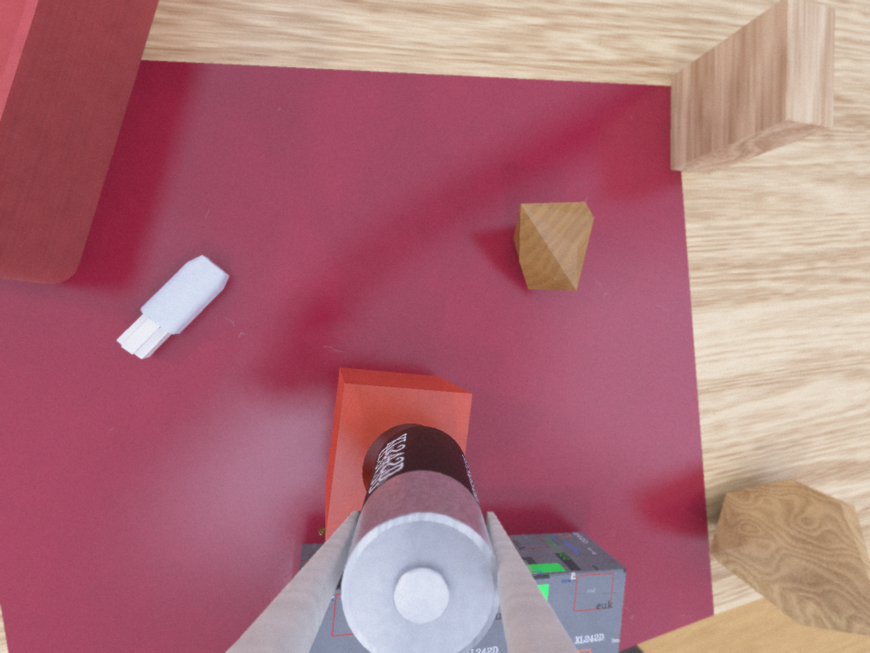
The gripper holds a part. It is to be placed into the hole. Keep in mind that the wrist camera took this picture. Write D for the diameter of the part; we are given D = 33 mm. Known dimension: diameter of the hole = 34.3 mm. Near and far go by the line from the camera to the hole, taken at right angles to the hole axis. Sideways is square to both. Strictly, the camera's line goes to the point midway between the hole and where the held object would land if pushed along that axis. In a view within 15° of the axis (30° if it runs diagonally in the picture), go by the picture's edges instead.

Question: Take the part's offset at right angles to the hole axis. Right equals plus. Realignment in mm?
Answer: -3.5 mm

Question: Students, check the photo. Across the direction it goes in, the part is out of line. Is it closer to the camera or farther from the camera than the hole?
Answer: Closer

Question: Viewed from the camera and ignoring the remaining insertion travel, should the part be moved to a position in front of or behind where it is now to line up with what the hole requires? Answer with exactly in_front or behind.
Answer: behind

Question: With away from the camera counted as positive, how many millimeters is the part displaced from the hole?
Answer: -1.0 mm

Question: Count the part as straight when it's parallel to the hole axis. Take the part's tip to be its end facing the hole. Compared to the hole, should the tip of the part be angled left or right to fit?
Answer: Left.
